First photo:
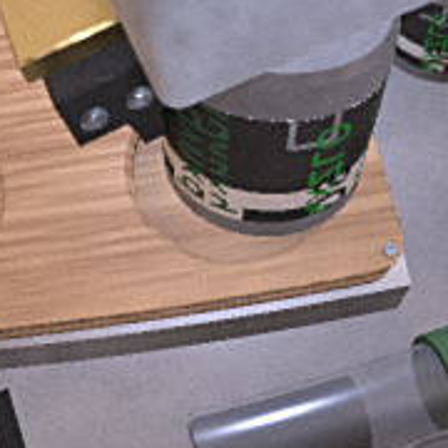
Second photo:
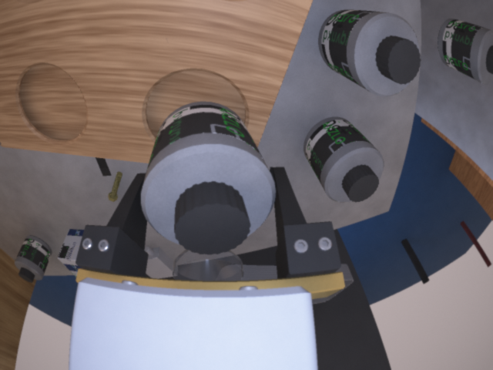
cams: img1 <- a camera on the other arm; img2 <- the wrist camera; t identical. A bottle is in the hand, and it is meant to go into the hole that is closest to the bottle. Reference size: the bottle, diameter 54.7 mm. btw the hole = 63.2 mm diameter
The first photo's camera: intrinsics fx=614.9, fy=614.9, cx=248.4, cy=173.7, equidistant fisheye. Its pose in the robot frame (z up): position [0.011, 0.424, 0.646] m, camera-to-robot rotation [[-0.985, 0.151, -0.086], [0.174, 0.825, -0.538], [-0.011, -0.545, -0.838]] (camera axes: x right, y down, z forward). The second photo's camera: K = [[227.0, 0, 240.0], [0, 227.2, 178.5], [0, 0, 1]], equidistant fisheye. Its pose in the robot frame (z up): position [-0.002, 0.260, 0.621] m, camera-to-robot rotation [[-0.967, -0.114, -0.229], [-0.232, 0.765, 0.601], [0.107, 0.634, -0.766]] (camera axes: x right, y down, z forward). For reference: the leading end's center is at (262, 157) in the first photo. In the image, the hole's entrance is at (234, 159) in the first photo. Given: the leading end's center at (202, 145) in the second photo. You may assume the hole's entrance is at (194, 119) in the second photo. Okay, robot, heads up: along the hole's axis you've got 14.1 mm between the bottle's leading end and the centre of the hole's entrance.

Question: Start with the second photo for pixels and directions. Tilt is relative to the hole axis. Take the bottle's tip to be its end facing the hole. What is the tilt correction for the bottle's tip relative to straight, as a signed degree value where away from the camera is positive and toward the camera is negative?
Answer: -12°

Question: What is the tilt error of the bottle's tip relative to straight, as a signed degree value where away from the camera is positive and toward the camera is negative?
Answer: +12°

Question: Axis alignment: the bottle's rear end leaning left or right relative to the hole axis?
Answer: Right

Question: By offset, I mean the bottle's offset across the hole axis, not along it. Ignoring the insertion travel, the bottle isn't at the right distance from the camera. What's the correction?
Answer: Bring it closer to the camera.

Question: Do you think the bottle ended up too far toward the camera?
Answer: No

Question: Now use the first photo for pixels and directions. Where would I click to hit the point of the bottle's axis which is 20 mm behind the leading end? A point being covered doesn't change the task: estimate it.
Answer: (267, 107)

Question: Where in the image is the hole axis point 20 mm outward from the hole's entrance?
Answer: (233, 126)

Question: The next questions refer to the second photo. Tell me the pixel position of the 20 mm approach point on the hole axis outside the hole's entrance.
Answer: (191, 139)

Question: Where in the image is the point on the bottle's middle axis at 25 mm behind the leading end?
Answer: (205, 168)

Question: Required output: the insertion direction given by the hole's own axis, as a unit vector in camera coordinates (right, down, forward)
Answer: [-0.07, -0.73, 0.68]

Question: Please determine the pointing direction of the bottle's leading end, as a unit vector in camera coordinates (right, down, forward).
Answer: [-0.19, -0.58, 0.79]

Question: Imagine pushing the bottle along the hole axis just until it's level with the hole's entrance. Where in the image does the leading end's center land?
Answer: (203, 131)

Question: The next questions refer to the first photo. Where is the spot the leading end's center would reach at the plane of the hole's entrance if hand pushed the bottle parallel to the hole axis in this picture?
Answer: (261, 179)
